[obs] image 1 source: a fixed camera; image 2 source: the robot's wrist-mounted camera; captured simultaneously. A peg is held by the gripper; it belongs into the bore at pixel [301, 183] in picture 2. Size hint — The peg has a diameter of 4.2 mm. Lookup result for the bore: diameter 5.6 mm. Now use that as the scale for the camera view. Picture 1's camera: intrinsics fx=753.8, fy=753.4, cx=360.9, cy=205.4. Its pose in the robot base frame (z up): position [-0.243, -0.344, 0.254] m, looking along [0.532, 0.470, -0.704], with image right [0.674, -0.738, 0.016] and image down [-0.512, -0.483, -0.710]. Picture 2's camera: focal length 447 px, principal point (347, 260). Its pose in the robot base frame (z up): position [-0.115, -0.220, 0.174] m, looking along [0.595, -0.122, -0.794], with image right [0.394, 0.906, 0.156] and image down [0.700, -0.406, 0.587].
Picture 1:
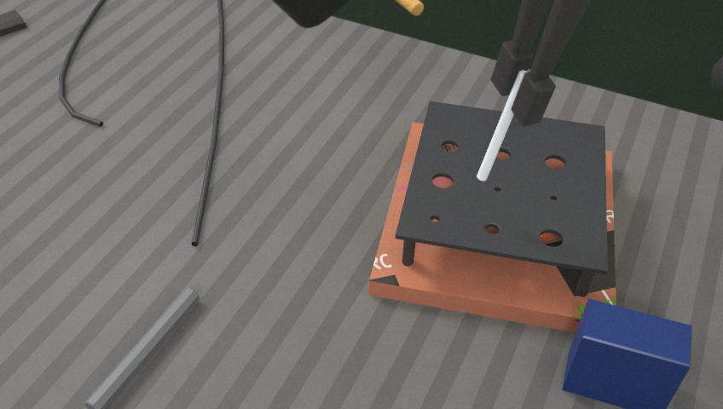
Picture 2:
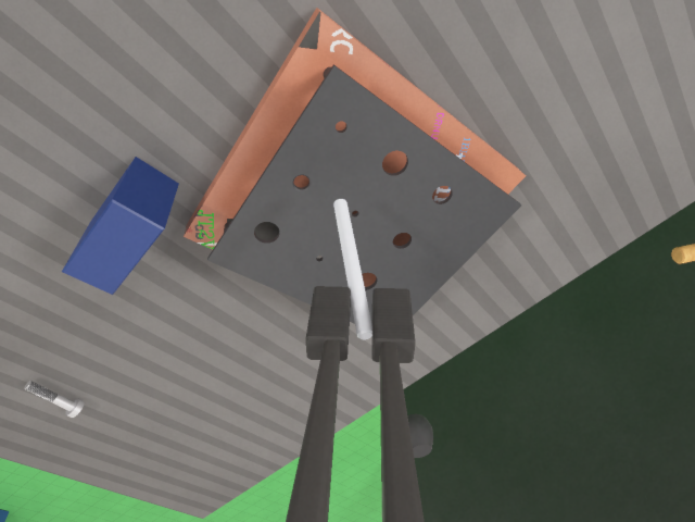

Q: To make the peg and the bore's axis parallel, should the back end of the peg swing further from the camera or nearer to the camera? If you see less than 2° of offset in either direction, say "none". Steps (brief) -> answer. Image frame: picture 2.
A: Tip at (340, 203)
30 mm back along its center line: (354, 275)
If it were straight, that would be at (356, 257)
The difference has a component of 18.0 px further from the camera
At about 2.91 px/mm, that's 18.0 / 2.91 = 6.2 mm
Its back end leans asin(6.2 / 30) = 12° that way, so its tip points nearer to the camera
Answer: nearer

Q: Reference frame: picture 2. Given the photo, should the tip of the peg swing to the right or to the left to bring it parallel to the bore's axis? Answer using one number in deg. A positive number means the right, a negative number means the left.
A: -3

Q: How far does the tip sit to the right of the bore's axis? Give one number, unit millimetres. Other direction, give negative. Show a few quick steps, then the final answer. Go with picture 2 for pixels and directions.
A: Tip at (340, 203), bore at (301, 183)
Gap along the axis ≈ 19.2 mm
Pushed straight in, it lands at (332, 176)
Its miss has a component of 31.2 px to the right
Scale that way ≈ 2.84 px/mm
Offset = 31.2 / 2.84 = 11.0 mm
Answer: 11.0
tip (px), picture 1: (481, 178)
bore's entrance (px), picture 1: (492, 228)
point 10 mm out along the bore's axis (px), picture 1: (495, 211)
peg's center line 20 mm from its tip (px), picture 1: (497, 138)
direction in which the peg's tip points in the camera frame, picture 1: [-0.22, 0.74, 0.63]
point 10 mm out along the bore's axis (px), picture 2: (304, 196)
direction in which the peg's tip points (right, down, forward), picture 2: [-0.14, -0.75, 0.65]
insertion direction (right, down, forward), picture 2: [-0.16, -0.59, 0.79]
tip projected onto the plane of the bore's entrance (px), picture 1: (475, 212)

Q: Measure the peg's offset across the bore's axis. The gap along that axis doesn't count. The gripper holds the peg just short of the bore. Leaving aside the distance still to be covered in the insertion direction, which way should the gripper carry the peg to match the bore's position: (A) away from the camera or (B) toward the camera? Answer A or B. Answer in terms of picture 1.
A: B

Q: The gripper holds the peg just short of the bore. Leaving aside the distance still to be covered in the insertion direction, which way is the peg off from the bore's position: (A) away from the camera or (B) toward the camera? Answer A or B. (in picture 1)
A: A
